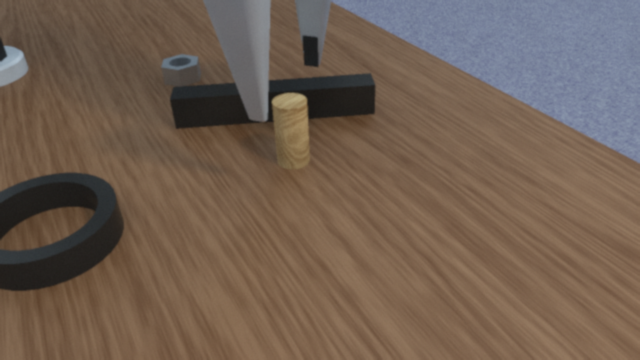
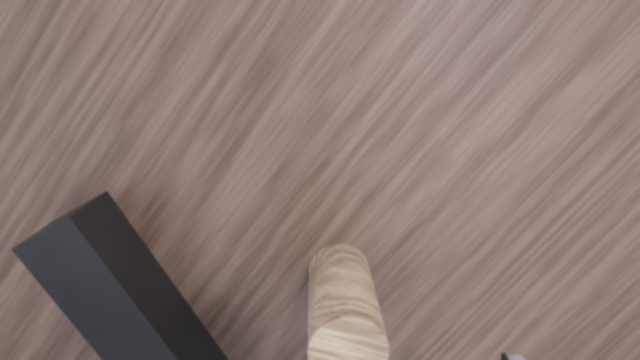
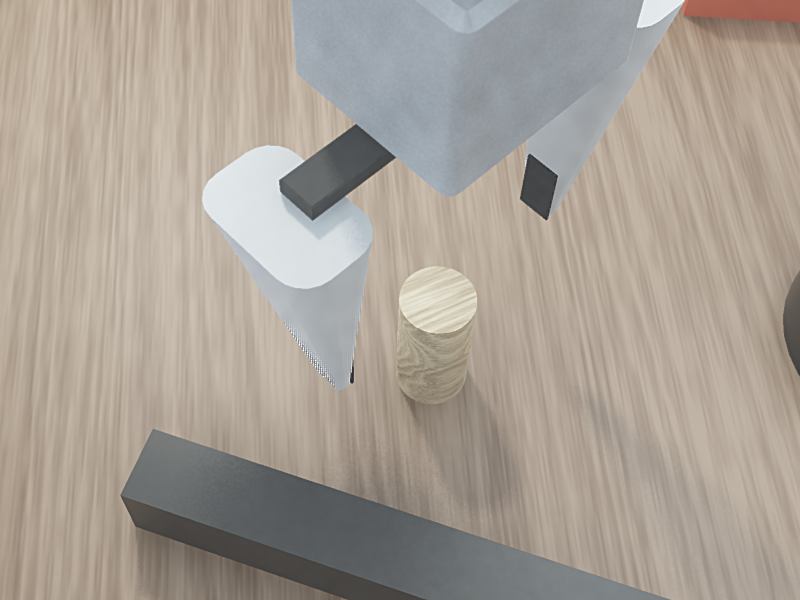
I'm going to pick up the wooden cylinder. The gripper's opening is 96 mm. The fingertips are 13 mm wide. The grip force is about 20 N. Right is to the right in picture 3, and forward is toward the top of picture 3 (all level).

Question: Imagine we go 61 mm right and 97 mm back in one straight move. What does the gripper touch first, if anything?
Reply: Nothing
